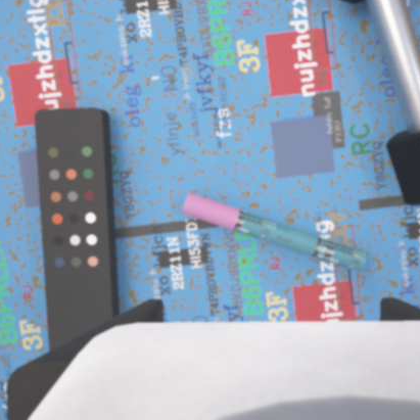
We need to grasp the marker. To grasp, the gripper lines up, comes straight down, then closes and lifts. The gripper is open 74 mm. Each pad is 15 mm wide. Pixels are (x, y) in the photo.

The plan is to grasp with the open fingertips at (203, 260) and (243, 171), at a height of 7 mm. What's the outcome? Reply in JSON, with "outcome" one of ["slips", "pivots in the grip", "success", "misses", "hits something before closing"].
{"outcome": "success"}
